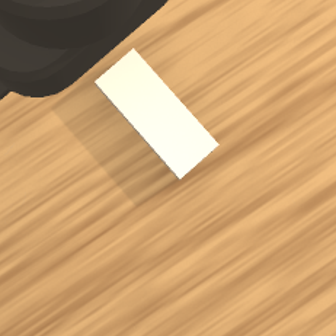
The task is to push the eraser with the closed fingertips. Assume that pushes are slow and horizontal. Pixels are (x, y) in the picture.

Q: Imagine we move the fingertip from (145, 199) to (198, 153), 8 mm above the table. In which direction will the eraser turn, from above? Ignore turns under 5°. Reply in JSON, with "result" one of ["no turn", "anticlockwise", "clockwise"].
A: {"result": "anticlockwise"}
